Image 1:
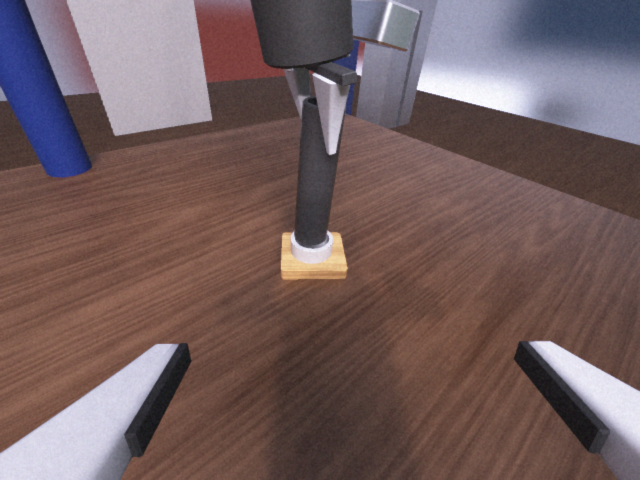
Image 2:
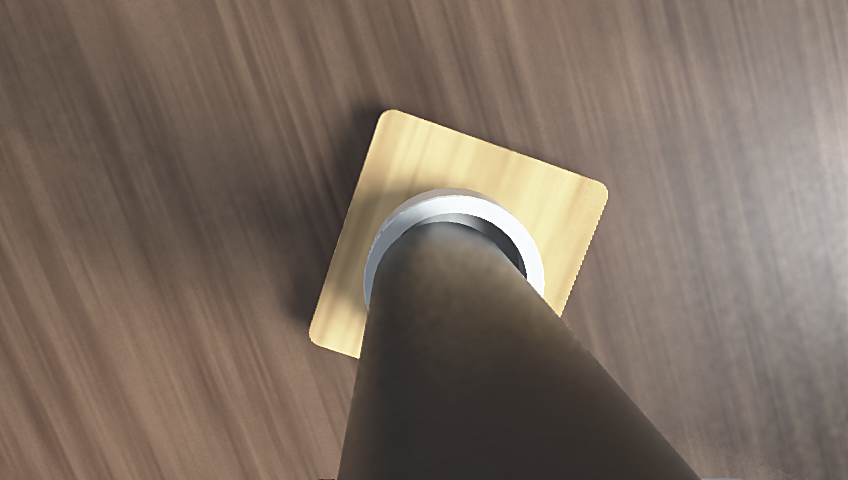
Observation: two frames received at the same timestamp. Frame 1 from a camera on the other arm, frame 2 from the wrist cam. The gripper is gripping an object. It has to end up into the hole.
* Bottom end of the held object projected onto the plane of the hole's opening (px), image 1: (310, 236)
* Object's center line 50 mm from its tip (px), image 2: (461, 359)
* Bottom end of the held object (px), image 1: (310, 234)

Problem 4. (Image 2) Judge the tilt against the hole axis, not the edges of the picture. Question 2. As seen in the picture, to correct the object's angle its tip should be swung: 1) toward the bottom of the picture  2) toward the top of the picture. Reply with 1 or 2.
2

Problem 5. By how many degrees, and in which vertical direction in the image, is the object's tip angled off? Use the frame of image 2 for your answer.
2.3° down
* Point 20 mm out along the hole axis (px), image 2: (458, 309)
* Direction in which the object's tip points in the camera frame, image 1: [-0.10, 0.78, 0.62]

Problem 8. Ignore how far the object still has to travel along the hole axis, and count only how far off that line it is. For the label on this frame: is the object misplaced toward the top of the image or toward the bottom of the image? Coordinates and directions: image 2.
Bottom

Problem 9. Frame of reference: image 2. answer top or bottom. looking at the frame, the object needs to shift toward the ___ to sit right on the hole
top
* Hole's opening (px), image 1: (312, 237)
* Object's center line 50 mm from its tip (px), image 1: (315, 190)
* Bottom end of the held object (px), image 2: (443, 291)
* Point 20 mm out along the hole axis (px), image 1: (312, 221)
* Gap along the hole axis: 2.2 mm
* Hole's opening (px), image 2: (453, 285)
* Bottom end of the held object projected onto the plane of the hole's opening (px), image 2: (443, 289)

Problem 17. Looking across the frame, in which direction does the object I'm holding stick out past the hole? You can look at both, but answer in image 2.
To the left.

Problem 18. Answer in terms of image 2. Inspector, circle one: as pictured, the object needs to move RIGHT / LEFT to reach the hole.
Right

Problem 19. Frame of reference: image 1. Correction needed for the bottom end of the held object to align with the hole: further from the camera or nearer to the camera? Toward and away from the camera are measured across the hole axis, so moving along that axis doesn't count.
Nearer

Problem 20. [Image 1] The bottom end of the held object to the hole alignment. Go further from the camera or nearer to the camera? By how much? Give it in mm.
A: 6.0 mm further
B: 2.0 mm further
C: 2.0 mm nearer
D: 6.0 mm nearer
C

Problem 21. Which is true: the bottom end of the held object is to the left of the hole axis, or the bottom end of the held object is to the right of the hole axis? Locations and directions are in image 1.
Left

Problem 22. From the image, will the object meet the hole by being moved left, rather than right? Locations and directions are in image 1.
No
